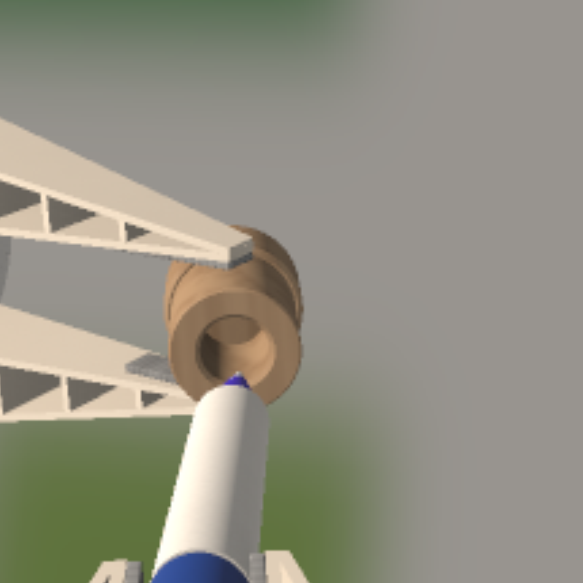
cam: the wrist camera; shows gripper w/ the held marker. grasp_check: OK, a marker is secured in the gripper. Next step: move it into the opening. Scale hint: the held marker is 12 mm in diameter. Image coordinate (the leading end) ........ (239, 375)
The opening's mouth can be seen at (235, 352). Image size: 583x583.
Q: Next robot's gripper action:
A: Swing the marker's rear end 3° right and 7° away from the camera, pivoting on its leading end. Shift the marker 1 mm left and 1 mm toward the camera. Then slide it straight in.
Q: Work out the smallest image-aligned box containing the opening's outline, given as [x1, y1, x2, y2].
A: [199, 319, 270, 385]
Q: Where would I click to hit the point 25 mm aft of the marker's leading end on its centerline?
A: (232, 415)
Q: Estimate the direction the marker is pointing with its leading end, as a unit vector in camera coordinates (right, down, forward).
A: [0.08, -0.16, 0.98]
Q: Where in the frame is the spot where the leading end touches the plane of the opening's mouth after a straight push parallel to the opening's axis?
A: (238, 356)
